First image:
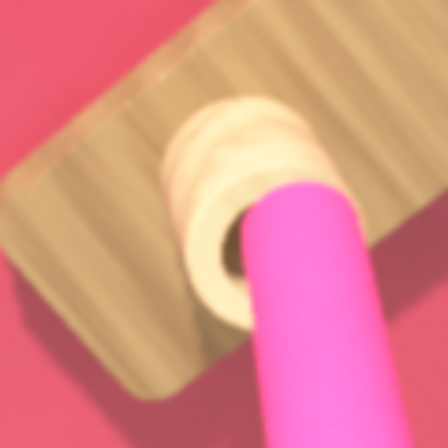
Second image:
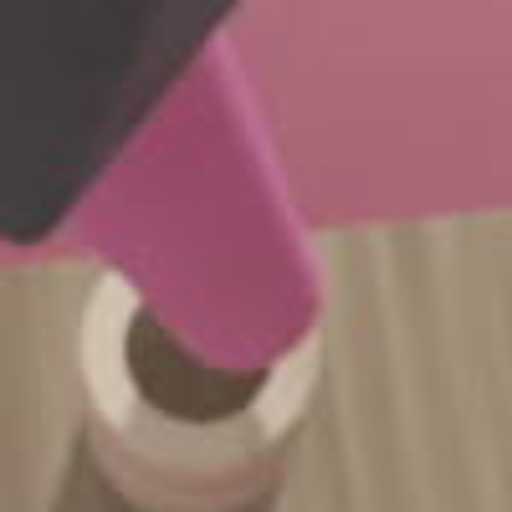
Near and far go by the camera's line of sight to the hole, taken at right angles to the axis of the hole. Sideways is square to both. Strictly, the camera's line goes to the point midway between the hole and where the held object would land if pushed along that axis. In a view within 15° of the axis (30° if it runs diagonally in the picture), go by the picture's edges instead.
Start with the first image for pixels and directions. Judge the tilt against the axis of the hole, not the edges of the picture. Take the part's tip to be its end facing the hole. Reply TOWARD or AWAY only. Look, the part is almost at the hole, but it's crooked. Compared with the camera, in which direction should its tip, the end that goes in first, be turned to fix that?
AWAY

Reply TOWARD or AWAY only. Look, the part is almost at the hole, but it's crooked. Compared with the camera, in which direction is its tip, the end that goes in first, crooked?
TOWARD

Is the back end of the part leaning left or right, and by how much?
Left, 7°

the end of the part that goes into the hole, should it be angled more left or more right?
left

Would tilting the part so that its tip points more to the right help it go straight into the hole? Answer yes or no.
no

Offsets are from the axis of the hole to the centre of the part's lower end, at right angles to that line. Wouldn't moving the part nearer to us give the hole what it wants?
No

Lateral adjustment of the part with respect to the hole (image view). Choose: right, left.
Left

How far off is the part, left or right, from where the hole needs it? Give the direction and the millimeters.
3 mm right

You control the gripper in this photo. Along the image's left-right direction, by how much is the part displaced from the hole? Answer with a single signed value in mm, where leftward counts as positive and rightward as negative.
-3 mm
